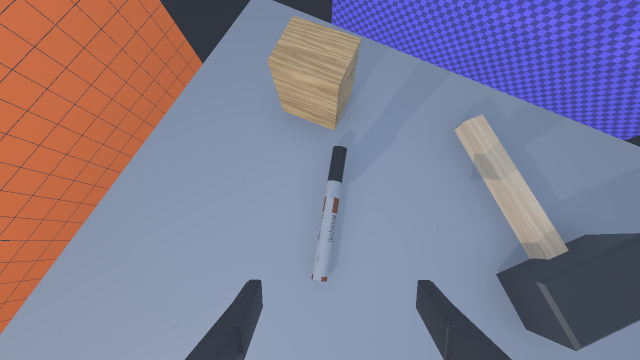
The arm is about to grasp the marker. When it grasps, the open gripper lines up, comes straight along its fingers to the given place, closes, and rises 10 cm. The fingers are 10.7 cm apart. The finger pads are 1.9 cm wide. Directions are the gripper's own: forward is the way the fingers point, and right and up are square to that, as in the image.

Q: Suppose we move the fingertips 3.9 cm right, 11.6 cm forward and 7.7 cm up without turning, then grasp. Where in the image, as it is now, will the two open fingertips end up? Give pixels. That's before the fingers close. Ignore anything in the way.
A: (319, 164) and (416, 163)

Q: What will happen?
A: It's held firmly, and lifts cleanly.

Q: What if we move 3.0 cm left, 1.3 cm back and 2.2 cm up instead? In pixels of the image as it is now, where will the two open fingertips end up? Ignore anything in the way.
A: (207, 275) and (377, 276)

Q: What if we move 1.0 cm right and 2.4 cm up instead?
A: (275, 261) and (433, 261)

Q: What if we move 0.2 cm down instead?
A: (262, 296) and (416, 297)

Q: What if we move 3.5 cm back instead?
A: (246, 335) and (440, 335)

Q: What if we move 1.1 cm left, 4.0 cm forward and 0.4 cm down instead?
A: (262, 268) and (386, 268)

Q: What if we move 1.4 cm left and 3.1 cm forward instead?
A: (255, 269) and (385, 269)

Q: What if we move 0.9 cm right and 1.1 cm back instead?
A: (272, 304) and (437, 305)
